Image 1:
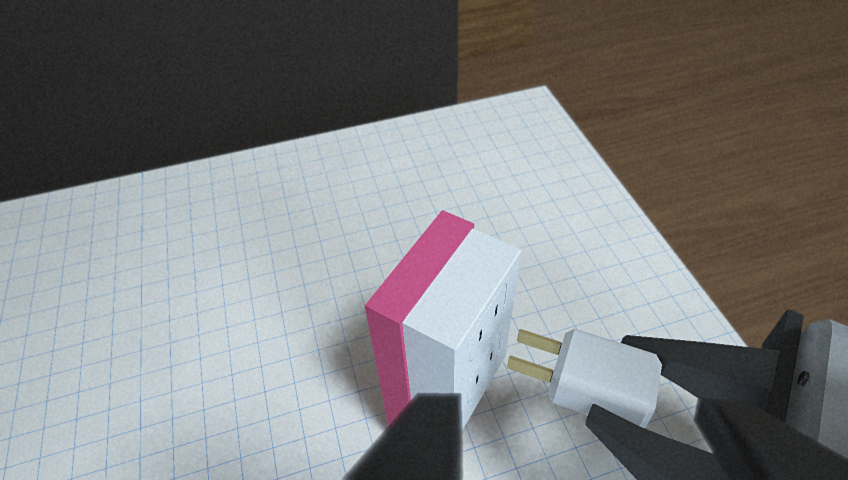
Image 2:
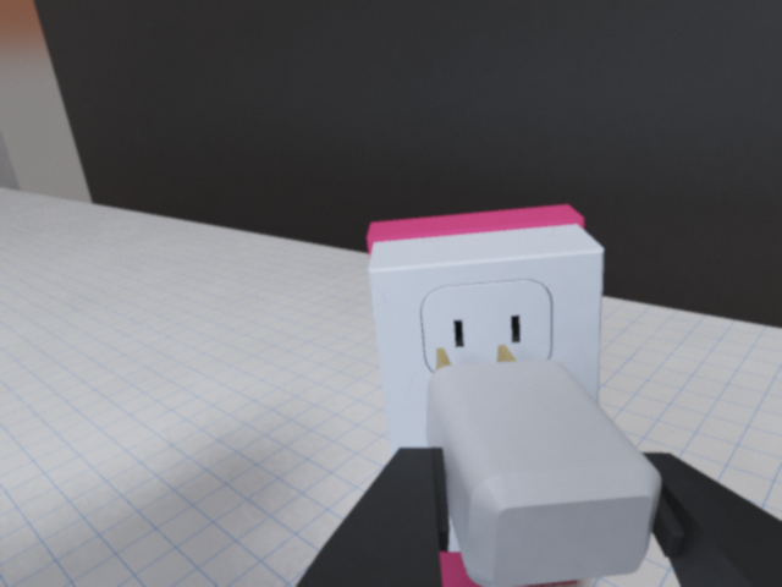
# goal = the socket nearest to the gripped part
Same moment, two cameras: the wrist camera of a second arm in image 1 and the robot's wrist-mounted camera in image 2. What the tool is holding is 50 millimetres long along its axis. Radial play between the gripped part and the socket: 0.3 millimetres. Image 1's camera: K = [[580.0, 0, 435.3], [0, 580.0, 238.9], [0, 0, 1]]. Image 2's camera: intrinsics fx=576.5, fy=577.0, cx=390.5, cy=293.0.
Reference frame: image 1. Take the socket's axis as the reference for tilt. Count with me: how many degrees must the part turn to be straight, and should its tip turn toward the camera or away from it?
5 degrees, away from the camera.

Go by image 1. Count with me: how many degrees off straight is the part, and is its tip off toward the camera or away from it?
5 degrees, toward the camera.

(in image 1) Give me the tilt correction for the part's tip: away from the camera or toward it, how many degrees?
Away from the camera, 5°

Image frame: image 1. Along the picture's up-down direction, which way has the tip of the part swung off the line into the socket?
Downward

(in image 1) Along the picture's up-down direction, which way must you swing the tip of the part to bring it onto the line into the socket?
Upward

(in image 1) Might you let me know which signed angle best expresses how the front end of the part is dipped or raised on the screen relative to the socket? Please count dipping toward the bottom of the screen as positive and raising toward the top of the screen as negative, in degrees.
+8°

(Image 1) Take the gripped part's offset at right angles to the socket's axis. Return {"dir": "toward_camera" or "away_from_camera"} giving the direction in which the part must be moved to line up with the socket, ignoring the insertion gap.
{"dir": "away_from_camera"}

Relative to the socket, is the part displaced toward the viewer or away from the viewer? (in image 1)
Toward the viewer

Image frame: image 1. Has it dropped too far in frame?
Yes
